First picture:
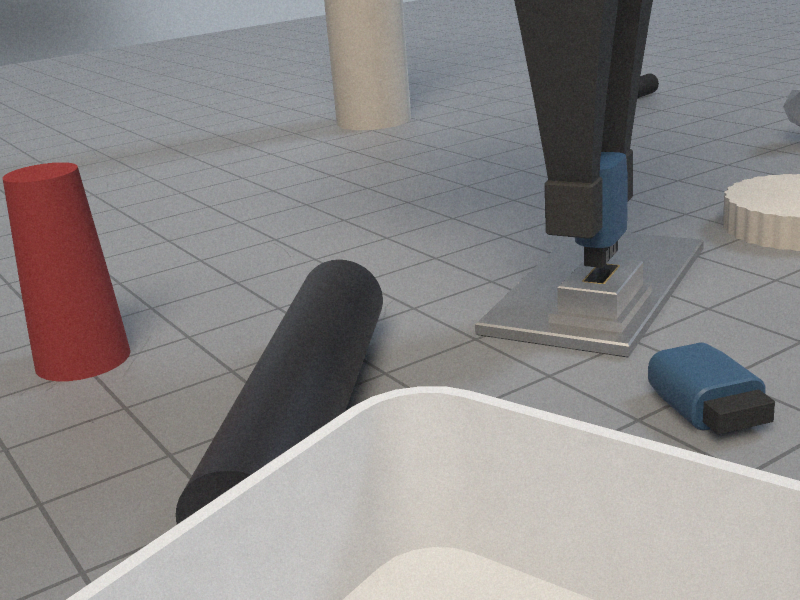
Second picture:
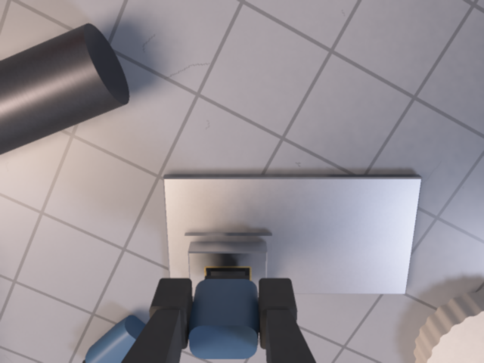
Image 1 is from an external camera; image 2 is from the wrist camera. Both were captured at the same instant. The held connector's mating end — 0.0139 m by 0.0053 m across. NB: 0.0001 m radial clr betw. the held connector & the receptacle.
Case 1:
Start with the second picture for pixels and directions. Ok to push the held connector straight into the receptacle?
Yes. It's lined up and straight, so slide it straight in.
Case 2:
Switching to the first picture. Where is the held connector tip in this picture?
[601, 258]
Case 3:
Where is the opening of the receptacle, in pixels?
[601, 273]
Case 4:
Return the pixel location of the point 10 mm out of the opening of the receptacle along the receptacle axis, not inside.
[601, 239]
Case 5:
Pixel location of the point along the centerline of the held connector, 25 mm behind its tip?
[601, 171]
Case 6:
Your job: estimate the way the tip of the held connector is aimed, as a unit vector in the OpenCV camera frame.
[0.08, 0.92, 0.39]
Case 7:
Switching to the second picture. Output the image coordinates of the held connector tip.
[227, 282]
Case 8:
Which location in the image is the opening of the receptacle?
[227, 275]
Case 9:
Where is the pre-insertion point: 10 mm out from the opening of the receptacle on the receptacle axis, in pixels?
[226, 292]
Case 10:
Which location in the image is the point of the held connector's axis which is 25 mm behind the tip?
[223, 335]
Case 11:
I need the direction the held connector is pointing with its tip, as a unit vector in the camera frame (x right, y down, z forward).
[0.00, -0.32, 0.95]
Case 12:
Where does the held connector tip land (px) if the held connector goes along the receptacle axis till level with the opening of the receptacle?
[227, 275]
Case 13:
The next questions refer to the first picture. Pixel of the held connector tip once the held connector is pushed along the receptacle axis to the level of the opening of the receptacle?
[601, 273]
